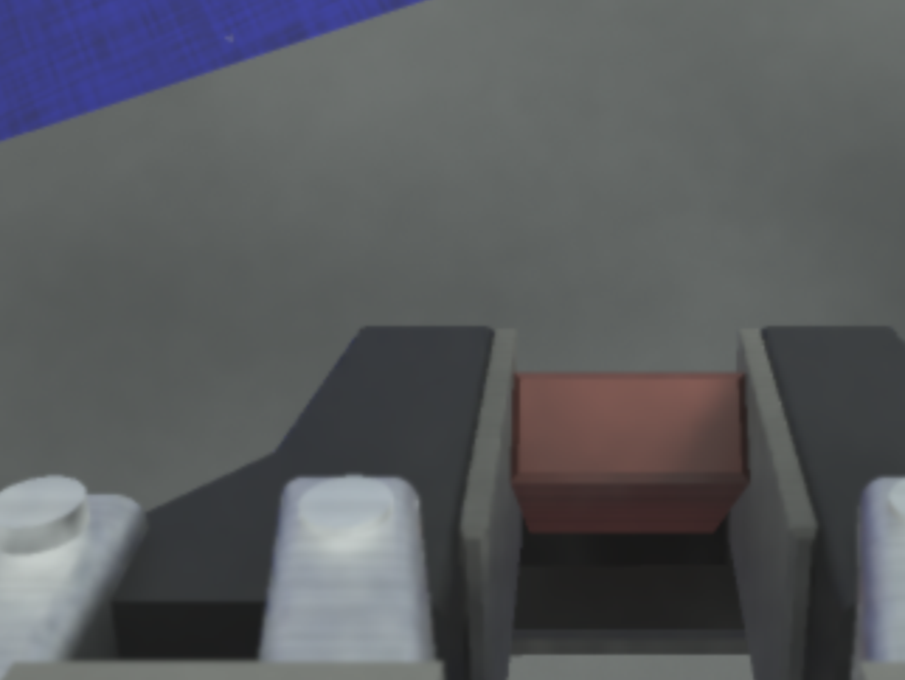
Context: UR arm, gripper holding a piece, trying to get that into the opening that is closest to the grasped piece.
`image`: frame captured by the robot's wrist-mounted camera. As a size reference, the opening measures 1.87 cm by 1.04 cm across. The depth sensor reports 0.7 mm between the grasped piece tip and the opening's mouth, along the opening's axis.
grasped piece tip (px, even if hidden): (621, 490)
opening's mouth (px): (616, 503)
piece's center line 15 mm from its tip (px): (625, 460)
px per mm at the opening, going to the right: 11.5
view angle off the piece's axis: 9 deg
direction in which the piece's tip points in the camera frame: [0.00, 0.36, 0.93]
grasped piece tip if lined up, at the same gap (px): (615, 502)
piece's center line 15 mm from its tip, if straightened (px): (608, 458)
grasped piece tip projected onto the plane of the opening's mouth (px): (621, 491)
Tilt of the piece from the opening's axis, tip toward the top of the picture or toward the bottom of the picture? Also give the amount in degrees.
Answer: 1 deg up
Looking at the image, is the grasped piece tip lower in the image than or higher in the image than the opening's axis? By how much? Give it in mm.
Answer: 1.0 mm higher
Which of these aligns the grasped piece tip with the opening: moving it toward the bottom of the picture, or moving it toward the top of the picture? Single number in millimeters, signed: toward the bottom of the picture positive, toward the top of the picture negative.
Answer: 1.0
